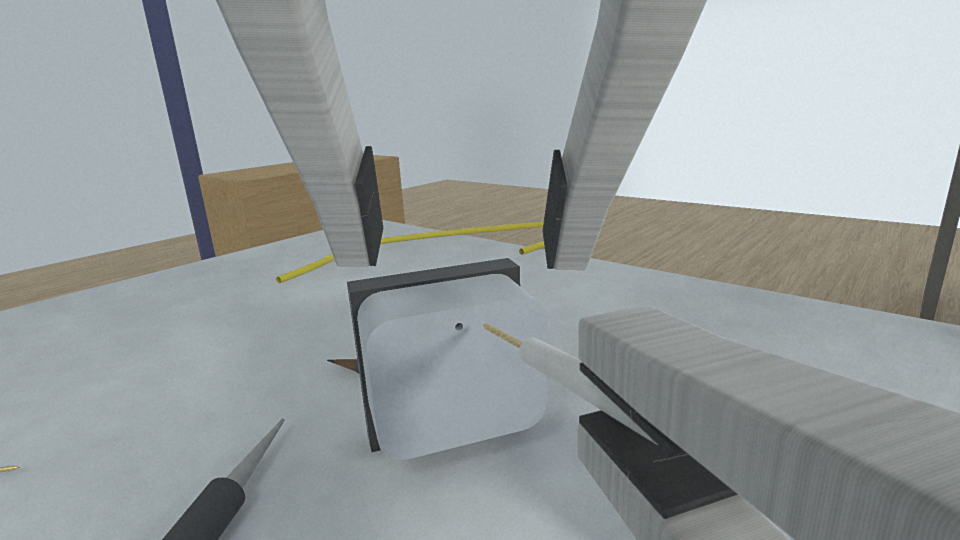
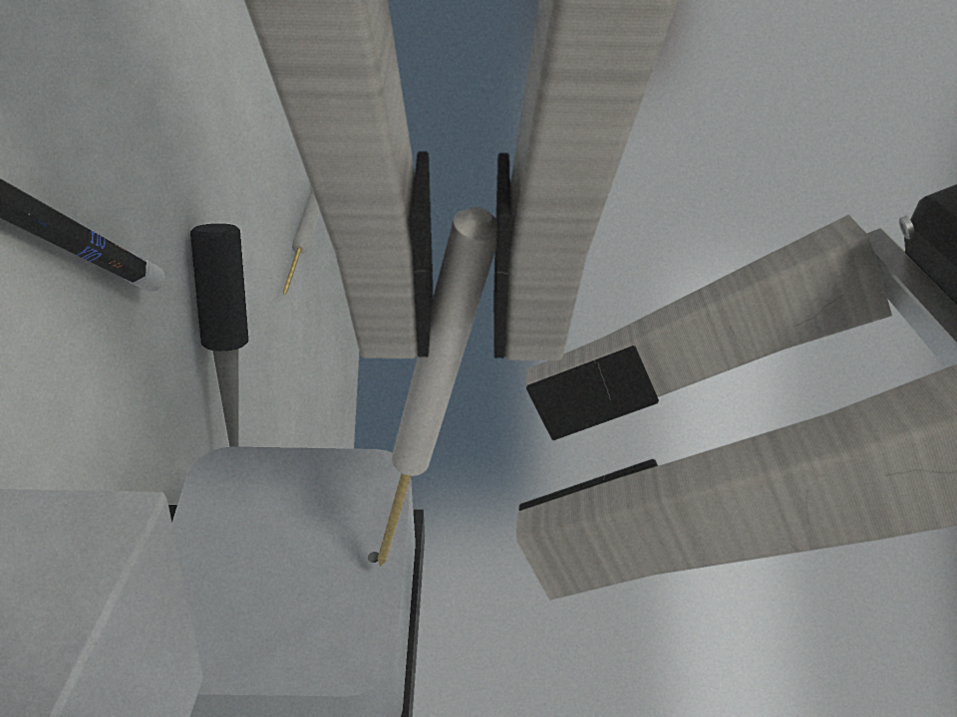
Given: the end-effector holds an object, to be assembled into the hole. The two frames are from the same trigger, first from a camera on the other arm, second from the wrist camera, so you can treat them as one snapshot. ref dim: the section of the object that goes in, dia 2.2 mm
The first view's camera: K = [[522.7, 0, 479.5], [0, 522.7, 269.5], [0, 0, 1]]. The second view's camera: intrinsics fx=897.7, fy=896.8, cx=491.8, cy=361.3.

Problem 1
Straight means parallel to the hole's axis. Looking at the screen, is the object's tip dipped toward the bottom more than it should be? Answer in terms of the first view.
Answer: Yes
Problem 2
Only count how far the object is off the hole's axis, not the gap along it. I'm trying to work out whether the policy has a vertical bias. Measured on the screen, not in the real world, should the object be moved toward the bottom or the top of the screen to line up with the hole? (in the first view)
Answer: Bottom
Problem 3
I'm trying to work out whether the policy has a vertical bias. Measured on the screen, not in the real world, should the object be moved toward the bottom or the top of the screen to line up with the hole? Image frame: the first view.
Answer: Bottom
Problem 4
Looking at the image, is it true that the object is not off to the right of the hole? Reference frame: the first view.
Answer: No
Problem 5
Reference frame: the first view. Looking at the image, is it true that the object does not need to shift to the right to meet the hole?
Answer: Yes
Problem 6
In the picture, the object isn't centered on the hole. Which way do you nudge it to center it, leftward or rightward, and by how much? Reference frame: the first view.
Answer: Leftward, 7 mm
